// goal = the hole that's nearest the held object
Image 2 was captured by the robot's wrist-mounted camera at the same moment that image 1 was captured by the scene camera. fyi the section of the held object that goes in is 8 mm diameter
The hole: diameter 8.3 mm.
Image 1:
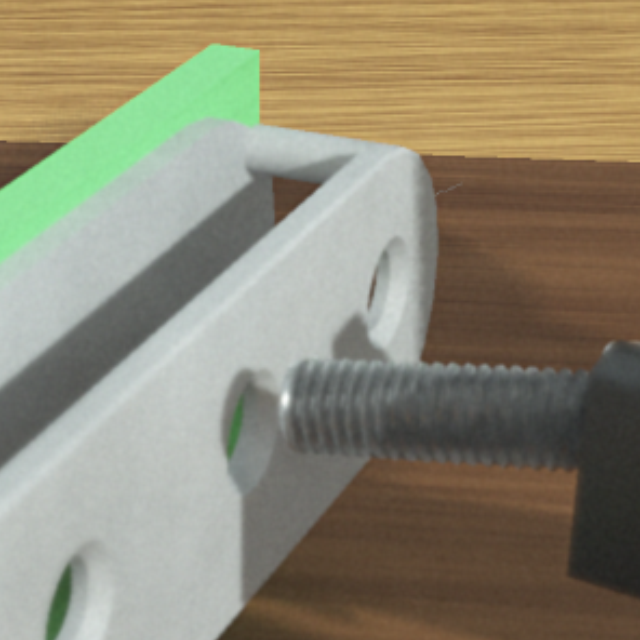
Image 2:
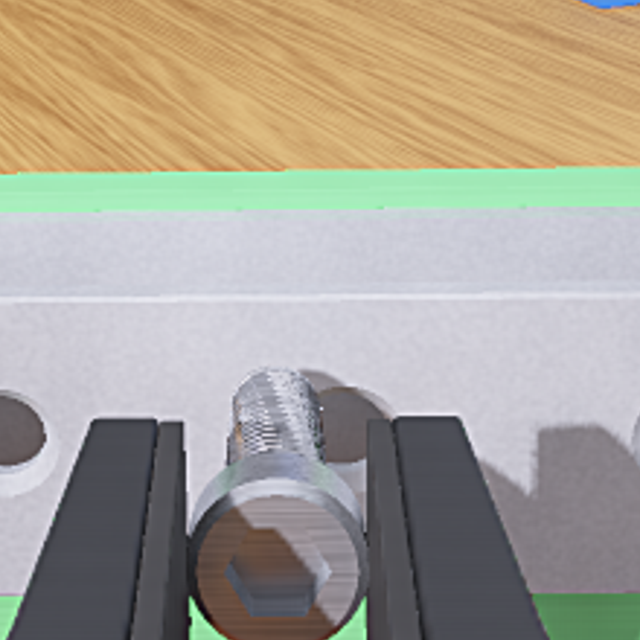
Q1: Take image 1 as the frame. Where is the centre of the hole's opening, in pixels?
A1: (253, 432)

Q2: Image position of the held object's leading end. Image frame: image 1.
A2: (297, 404)

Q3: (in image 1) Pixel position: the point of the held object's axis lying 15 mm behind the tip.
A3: (475, 415)

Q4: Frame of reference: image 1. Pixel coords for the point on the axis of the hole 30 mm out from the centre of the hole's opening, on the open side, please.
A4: (598, 510)

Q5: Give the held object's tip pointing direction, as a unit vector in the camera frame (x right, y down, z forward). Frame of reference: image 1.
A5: [-0.85, -0.01, 0.53]

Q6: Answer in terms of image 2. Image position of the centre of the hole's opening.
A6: (344, 440)

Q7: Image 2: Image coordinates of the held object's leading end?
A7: (275, 407)

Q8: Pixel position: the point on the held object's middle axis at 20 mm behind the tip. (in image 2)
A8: (276, 501)

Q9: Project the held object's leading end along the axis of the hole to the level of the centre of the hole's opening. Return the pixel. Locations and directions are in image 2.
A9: (275, 371)

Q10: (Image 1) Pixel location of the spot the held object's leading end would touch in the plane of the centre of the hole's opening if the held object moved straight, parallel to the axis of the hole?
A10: (223, 388)

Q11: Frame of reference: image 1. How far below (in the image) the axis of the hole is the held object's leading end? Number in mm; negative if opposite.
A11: -3

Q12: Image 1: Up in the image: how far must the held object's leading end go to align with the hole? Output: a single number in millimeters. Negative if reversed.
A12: -3

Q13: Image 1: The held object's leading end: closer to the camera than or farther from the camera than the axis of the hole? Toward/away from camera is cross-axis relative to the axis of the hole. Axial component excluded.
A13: closer

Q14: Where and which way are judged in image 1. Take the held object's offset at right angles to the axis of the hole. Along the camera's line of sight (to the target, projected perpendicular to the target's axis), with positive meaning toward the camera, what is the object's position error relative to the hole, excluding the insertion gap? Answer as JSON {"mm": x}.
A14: {"mm": 9}

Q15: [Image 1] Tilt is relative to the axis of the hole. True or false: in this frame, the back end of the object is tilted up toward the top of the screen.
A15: True

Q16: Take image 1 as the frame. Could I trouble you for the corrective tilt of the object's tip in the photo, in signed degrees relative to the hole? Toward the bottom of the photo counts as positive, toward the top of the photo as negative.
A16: -8°

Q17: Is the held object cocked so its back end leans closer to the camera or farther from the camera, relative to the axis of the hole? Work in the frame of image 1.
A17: closer

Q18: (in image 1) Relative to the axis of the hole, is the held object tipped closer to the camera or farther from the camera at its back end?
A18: closer
